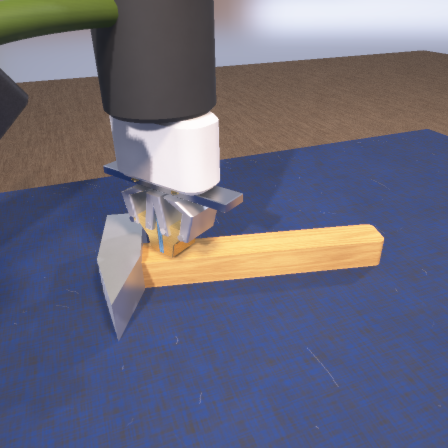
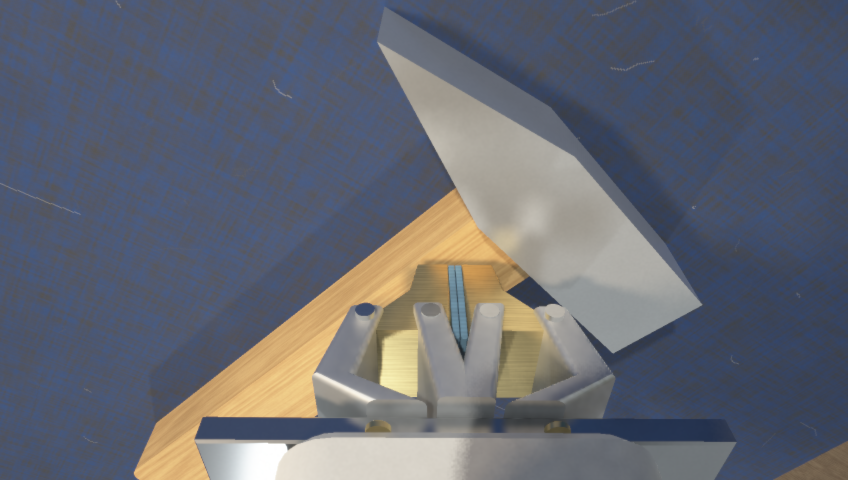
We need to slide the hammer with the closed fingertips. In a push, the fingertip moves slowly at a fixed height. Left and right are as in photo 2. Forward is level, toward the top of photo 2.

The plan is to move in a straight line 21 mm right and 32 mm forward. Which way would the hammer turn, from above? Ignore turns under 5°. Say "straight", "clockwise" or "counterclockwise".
clockwise

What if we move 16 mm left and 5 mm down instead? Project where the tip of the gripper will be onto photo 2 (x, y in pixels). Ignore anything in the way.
[396, 287]

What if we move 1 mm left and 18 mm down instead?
[446, 257]
